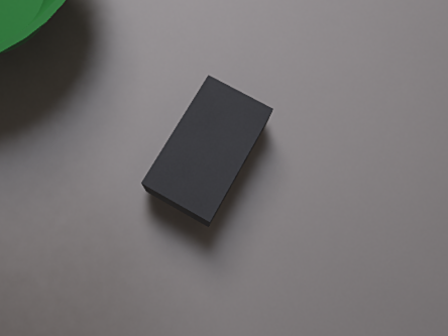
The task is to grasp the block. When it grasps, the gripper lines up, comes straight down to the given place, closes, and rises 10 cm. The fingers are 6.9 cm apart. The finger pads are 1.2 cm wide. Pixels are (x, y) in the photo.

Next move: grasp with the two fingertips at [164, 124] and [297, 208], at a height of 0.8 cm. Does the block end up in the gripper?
Yes
